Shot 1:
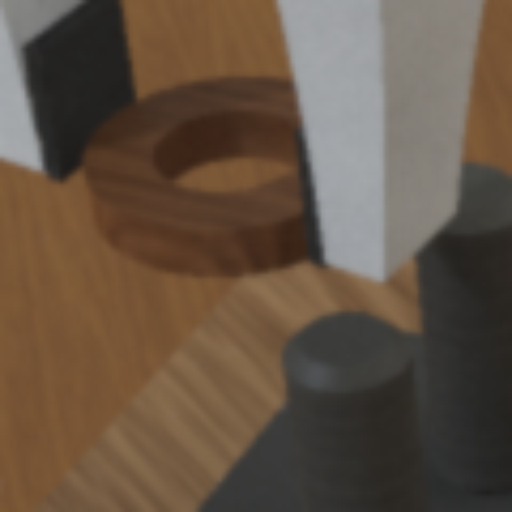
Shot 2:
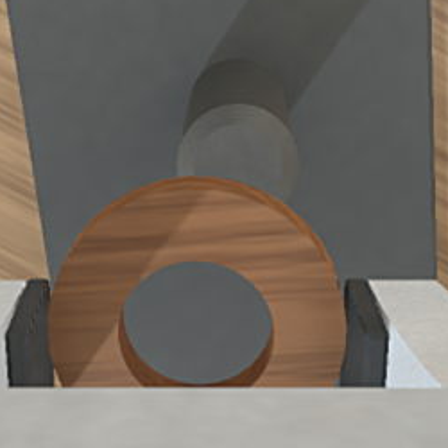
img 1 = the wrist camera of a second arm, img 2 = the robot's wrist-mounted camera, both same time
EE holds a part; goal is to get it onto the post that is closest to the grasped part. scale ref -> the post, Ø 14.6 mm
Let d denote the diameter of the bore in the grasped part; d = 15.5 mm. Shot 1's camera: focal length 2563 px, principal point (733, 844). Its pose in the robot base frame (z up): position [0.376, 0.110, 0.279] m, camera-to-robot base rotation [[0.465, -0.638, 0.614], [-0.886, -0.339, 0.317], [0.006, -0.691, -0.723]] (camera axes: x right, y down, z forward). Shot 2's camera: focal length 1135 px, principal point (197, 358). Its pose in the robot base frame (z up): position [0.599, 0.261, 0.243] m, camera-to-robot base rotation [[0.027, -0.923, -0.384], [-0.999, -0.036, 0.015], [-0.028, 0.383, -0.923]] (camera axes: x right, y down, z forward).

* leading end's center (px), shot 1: (237, 198)
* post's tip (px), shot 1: (344, 338)
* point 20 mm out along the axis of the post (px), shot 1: (325, 182)
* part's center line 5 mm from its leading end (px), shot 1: (230, 155)
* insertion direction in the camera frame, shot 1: [-0.01, 0.69, 0.72]
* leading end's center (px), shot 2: (198, 315)
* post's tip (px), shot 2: (237, 169)
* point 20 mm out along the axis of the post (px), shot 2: (238, 214)
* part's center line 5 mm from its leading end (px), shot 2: (196, 333)
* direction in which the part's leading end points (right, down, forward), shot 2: [0.04, -0.39, 0.92]
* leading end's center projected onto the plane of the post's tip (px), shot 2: (203, 251)
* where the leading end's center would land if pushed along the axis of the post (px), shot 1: (264, 376)
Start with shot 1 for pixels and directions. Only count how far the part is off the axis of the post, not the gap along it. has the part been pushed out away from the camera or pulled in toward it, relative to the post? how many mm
pulled in toward the camera, 5.6 mm
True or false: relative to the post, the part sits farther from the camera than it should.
False
